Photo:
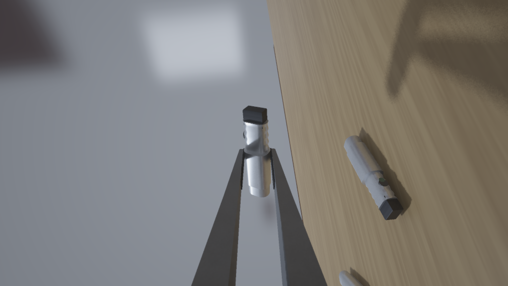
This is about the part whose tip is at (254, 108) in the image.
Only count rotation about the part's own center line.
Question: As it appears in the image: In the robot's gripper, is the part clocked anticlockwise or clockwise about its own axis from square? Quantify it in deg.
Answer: Clockwise, 28°
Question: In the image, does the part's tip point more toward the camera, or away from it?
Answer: Toward
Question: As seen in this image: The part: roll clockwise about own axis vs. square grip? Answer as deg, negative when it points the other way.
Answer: 28
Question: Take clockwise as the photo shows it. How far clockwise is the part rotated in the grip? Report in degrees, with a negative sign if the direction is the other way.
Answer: 28
